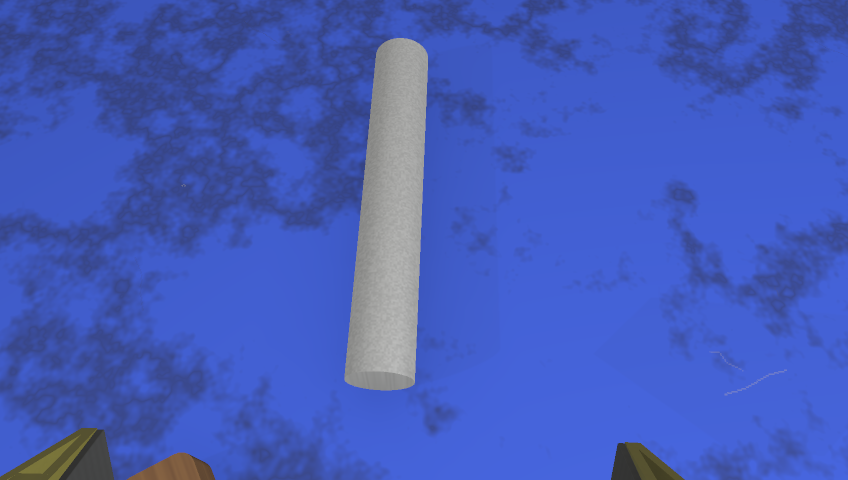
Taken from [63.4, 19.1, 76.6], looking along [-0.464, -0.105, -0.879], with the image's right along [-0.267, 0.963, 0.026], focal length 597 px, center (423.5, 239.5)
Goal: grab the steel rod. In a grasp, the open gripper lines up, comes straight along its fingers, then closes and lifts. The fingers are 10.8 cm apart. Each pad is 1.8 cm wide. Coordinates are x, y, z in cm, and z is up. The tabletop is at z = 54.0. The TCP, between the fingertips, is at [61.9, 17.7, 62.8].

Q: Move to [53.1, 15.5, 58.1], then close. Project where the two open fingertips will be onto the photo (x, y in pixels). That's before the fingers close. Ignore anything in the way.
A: [236, 213] and [539, 223]

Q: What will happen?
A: The fingers miss it, and close on air.

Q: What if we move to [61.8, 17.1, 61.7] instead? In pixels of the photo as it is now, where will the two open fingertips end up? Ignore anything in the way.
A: [109, 458] and [572, 470]

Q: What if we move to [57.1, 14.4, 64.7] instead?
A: [51, 198] and [520, 212]
